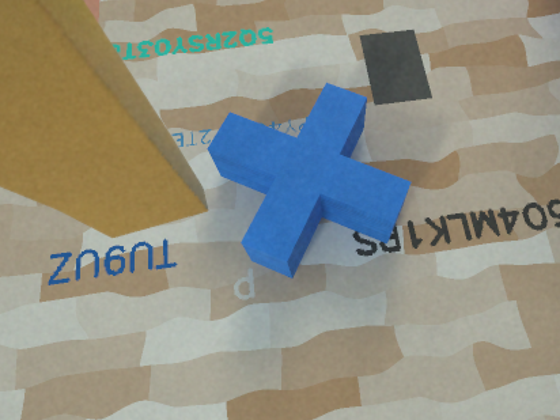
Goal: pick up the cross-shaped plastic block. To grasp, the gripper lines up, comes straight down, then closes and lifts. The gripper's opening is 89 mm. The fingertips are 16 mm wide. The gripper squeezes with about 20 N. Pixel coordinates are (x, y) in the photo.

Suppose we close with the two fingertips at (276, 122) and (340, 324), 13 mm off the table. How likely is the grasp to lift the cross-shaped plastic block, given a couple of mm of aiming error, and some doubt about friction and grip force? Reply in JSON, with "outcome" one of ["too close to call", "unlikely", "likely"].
{"outcome": "too close to call"}
